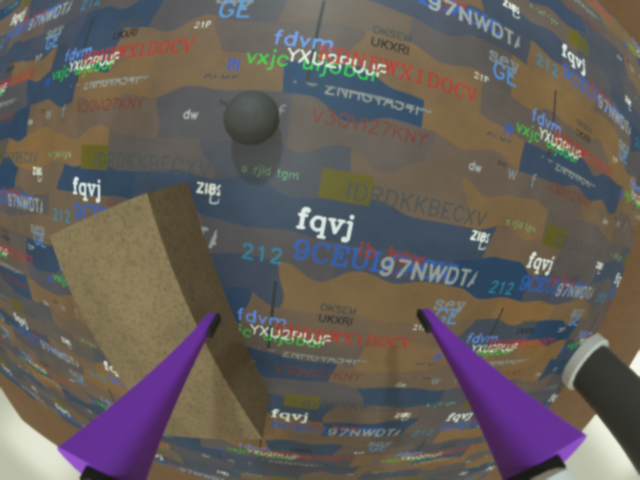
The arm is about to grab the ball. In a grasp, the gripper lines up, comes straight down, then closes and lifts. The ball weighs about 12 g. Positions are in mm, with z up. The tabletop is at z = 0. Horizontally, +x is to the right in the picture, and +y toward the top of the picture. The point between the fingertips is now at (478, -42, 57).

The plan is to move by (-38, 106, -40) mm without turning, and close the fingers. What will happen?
It's held firmly, and lifts cleanly.

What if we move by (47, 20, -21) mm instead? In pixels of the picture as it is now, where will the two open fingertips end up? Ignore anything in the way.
(307, 268) and (476, 261)

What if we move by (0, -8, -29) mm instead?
(235, 302) and (400, 299)

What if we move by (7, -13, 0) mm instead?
(236, 335) and (424, 330)

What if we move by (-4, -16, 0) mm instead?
(219, 338) and (406, 335)
